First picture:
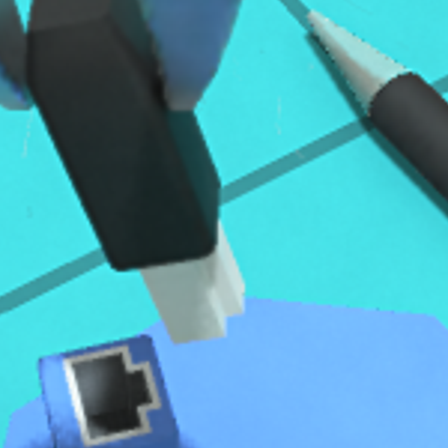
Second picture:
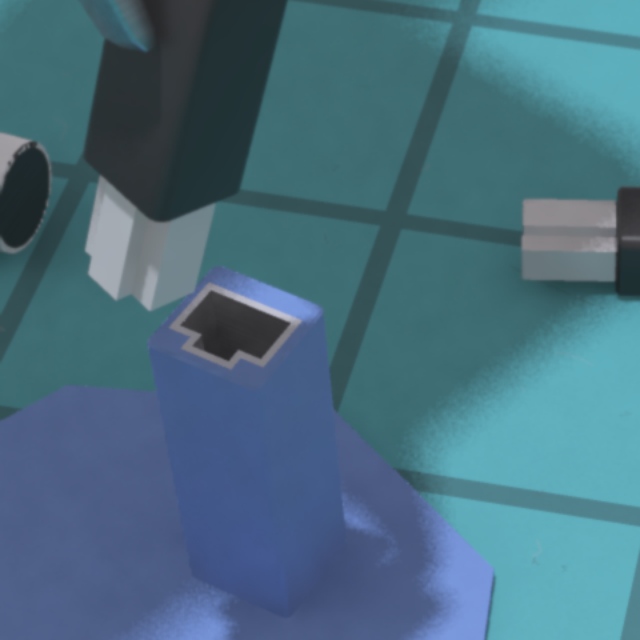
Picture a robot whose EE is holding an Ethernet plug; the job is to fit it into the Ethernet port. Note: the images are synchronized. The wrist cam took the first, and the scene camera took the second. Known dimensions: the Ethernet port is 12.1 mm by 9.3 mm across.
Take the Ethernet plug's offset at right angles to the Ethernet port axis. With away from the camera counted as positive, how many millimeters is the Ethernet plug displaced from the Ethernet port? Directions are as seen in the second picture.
-8.4 mm
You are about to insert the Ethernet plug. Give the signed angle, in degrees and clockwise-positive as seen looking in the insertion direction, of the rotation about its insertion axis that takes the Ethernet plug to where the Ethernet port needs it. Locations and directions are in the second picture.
-16°
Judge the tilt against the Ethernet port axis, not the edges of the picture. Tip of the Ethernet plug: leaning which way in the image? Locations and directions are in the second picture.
Left
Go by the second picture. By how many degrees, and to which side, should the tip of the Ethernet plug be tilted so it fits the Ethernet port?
17° to the right
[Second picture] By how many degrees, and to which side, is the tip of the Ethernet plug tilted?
17° to the left
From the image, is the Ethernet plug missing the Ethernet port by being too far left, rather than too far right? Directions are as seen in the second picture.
Yes
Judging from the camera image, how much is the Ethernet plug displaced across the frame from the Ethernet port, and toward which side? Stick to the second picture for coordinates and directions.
10.3 mm toward the left
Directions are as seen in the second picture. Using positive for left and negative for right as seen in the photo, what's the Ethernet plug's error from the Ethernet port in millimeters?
+10.3 mm
